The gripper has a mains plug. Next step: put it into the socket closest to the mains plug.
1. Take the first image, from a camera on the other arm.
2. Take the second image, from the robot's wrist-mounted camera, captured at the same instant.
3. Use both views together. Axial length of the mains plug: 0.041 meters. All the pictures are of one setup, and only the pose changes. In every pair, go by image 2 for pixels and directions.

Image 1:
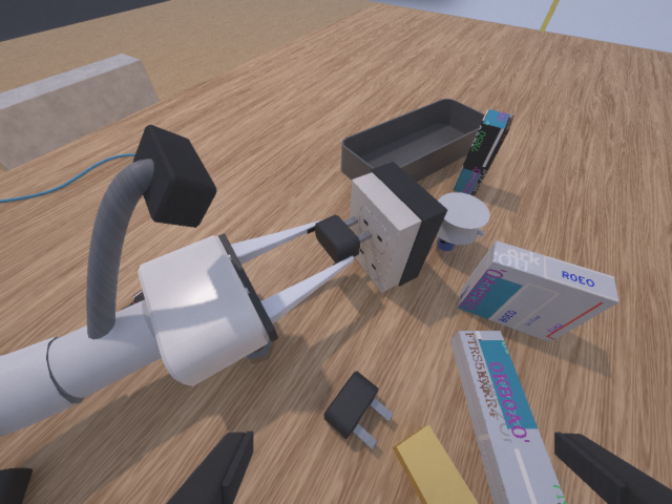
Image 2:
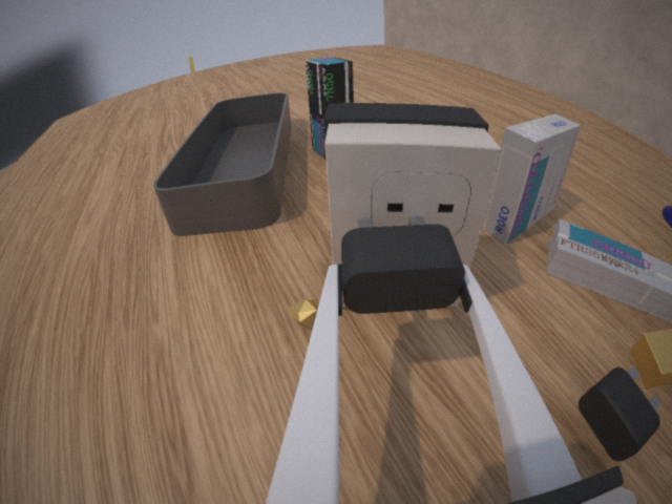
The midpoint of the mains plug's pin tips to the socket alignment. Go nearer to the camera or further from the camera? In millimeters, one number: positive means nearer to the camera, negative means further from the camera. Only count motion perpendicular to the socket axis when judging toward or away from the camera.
2.9
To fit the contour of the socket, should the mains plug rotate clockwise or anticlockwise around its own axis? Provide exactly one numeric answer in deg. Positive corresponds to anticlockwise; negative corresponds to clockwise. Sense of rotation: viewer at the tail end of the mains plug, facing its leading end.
-2
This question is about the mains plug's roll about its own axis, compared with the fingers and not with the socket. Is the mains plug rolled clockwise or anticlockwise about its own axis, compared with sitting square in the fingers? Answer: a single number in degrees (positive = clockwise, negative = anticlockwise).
-4
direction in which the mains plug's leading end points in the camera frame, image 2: [0.00, -0.66, 0.75]

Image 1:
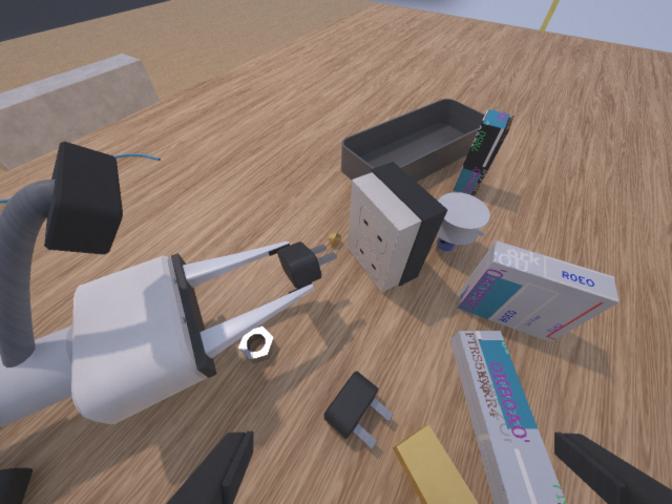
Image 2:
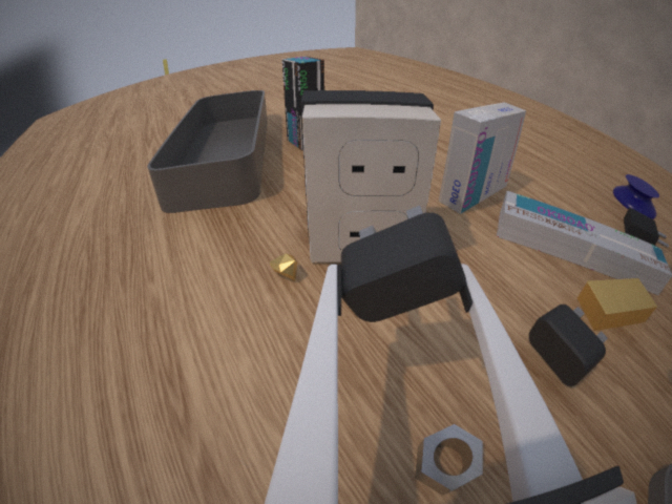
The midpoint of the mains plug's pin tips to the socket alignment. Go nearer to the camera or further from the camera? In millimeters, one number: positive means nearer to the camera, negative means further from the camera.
2.3
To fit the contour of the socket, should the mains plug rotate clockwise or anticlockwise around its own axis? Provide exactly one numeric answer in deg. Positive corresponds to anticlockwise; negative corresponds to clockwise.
-29
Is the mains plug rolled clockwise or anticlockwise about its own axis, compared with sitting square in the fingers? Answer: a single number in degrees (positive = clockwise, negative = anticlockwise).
-29
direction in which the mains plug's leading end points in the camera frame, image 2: [0.00, -0.66, 0.75]

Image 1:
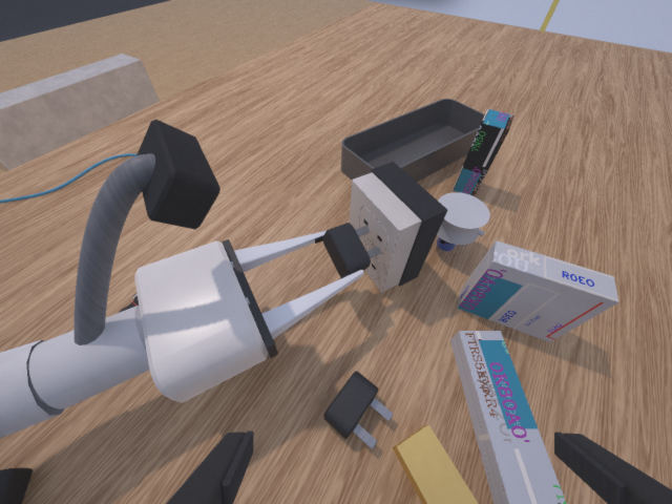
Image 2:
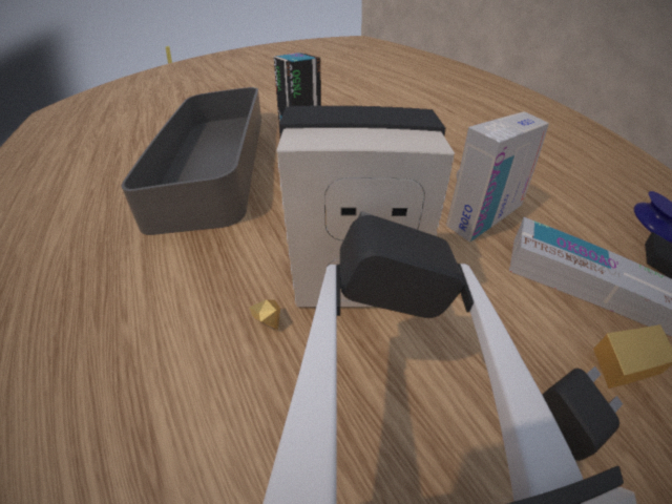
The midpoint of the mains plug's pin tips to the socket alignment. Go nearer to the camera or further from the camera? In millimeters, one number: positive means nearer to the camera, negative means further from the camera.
5.6
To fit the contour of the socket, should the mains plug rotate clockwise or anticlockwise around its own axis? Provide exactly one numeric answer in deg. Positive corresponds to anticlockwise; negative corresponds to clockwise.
20
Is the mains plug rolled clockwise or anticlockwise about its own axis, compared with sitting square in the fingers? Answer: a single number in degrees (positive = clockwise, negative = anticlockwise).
20
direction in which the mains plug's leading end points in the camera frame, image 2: [-0.02, -0.62, 0.79]

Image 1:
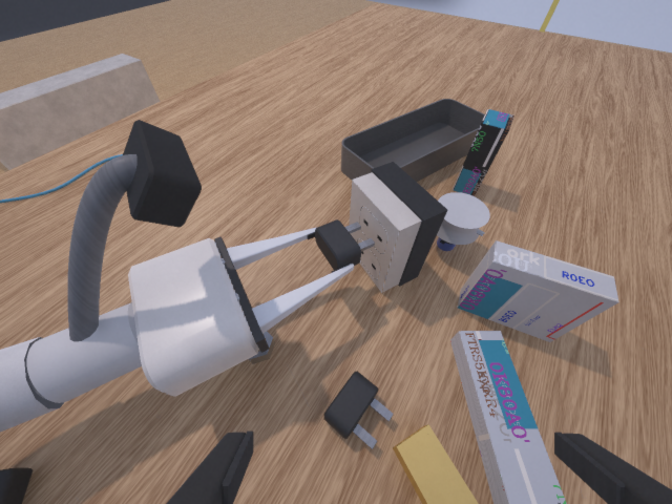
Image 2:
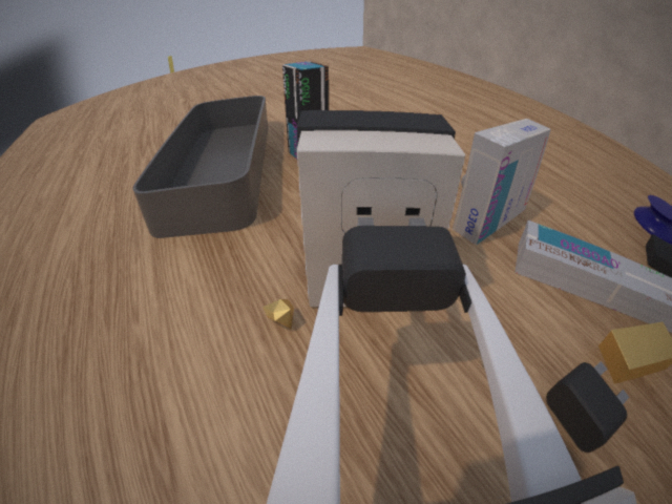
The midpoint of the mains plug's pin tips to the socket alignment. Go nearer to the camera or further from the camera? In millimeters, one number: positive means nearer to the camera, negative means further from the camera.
0.0
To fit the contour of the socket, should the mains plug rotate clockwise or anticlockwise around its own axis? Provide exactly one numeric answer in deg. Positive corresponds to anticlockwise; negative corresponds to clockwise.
0
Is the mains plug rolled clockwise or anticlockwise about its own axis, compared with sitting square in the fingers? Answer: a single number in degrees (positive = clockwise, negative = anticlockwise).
0
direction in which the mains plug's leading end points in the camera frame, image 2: [0.00, -0.66, 0.75]

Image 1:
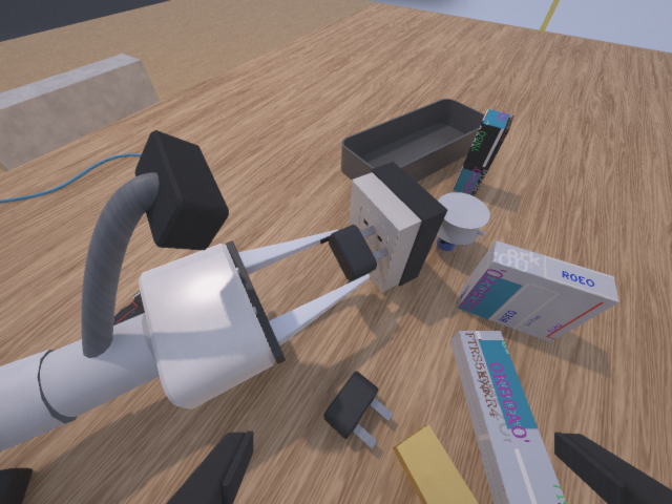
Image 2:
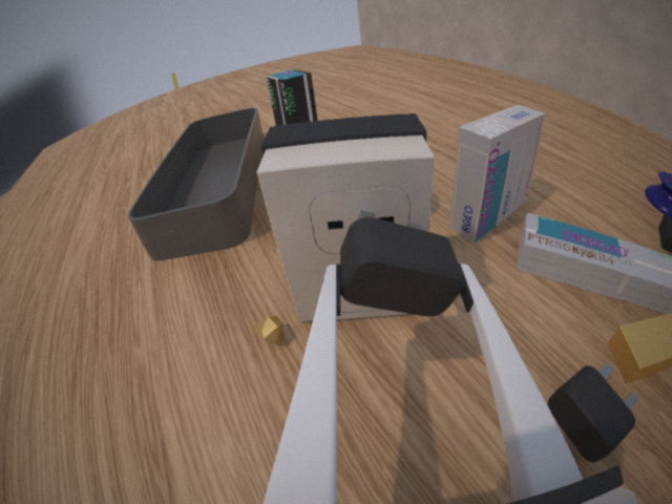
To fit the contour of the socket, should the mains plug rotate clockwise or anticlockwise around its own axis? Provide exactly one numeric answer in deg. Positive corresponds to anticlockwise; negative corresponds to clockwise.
22
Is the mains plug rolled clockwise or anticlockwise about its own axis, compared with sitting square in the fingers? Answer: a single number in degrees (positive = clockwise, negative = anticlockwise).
16
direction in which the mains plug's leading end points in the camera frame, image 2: [0.00, -0.66, 0.75]
